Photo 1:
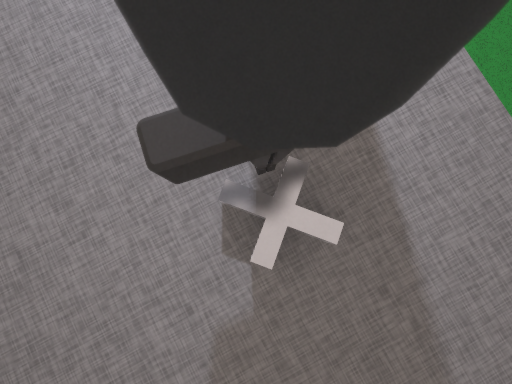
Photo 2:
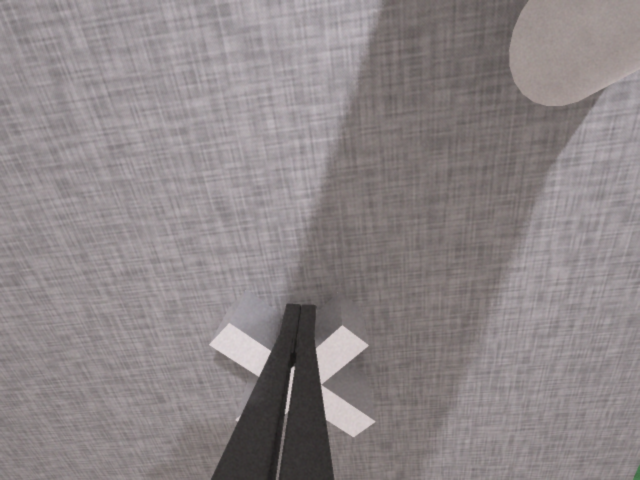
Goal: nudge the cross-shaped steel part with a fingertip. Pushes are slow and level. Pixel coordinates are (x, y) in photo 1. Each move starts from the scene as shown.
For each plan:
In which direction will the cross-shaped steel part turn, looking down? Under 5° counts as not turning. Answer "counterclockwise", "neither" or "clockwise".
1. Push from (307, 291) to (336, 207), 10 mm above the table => counterclockwise
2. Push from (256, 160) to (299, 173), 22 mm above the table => clockwise
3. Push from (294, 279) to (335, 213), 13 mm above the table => counterclockwise
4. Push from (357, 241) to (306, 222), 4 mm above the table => neither
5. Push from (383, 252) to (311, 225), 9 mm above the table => neither
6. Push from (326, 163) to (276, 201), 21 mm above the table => counterclockwise
